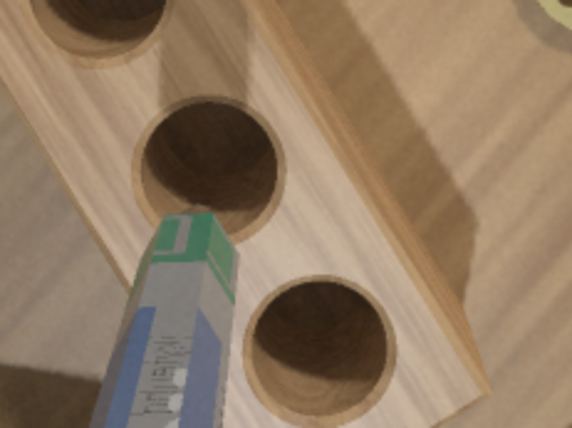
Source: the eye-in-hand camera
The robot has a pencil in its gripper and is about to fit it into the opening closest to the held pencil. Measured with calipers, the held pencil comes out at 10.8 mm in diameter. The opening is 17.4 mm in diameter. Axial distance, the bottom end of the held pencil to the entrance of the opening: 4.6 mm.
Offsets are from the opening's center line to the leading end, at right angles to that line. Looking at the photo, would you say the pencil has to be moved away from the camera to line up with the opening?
No
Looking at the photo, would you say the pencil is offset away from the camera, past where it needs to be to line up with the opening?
Yes
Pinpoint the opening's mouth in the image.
(208, 172)
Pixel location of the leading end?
(200, 206)
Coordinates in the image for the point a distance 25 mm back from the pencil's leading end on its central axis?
(186, 273)
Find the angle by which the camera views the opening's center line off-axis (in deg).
15
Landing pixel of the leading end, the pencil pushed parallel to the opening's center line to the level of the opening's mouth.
(202, 195)
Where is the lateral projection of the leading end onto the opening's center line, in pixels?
(206, 182)
